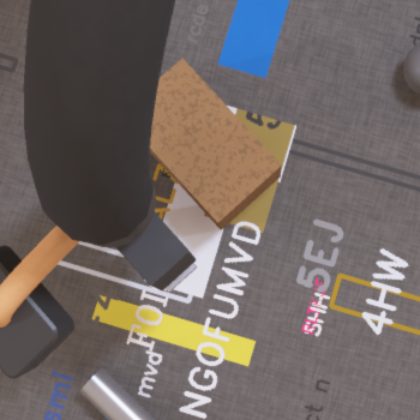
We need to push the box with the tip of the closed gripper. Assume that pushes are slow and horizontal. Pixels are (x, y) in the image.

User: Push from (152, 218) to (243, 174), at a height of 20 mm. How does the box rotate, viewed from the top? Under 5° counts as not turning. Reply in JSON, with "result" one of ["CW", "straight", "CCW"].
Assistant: {"result": "CCW"}
